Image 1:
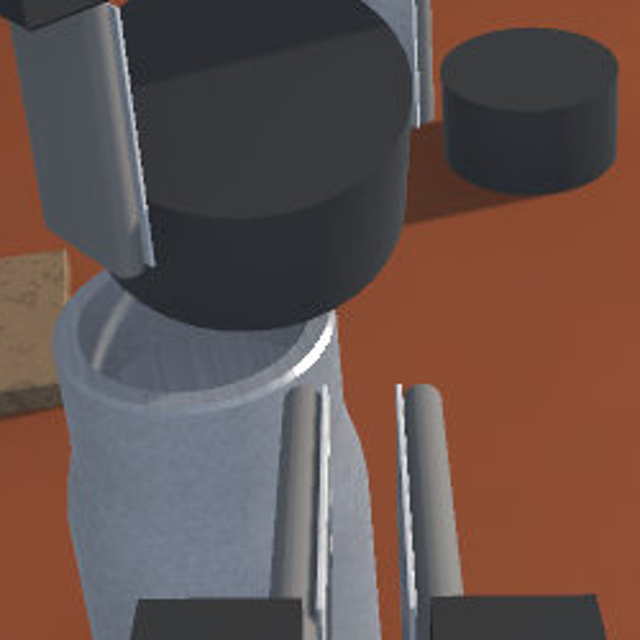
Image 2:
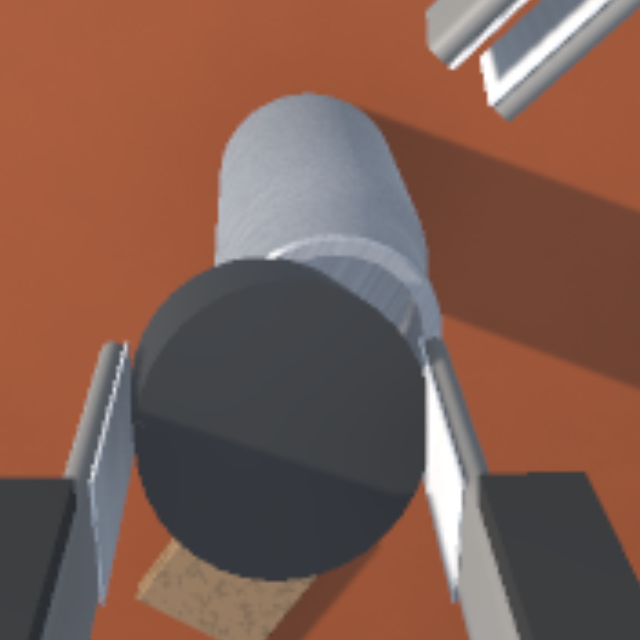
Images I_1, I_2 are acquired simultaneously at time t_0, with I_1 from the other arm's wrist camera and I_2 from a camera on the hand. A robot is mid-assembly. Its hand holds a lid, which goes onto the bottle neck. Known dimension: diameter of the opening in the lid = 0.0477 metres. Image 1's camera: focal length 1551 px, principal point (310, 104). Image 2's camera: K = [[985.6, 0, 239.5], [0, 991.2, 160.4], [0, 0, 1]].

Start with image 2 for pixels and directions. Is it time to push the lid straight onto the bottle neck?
No. Swing the lid's tail end 10° left and 16° to the far side, pivoting on its leading end. Move the lid 15.9 mm right and 2.2 mm to the near side. Then guide it straight on.
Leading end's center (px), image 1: (246, 201)
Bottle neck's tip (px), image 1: (193, 316)
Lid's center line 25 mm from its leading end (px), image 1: (241, 97)
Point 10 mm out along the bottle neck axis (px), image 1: (186, 265)
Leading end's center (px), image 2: (259, 386)
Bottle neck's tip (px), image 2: (333, 336)
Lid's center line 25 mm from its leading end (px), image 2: (282, 425)
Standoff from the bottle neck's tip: 13.0 mm
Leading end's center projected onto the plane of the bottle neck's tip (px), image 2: (258, 352)
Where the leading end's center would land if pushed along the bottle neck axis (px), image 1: (254, 265)
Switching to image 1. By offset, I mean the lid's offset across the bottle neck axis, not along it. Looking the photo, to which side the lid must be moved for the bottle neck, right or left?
Left
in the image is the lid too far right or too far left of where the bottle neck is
too far right
